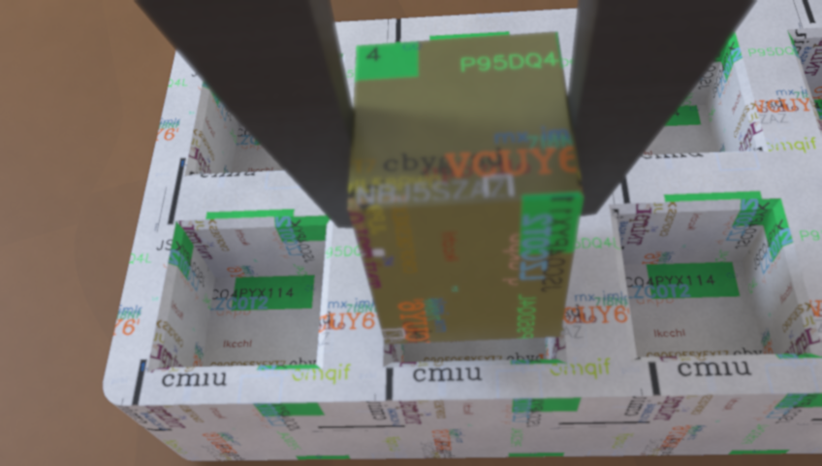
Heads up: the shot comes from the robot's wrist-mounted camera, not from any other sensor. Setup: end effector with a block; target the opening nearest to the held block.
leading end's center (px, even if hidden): (468, 266)
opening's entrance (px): (471, 283)
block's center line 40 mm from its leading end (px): (461, 145)
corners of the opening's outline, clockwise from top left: (394, 218), (545, 212), (558, 356), (390, 359)
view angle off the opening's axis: 27 degrees
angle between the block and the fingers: 2 degrees
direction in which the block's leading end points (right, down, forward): [0.09, 0.54, 0.83]
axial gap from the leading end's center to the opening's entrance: 12 mm
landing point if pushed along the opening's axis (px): (469, 291)
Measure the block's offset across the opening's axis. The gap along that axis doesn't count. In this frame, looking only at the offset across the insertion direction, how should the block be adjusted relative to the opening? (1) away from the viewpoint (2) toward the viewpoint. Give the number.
1
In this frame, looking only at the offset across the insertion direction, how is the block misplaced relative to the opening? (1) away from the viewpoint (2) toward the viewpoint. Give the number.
2
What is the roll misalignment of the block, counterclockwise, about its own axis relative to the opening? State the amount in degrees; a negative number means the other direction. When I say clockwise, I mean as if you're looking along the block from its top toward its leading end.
+1
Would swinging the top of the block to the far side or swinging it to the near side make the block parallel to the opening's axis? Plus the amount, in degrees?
near side, 2 degrees
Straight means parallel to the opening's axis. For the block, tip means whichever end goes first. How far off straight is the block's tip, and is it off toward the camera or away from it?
2°, toward the camera
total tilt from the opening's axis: 2 degrees
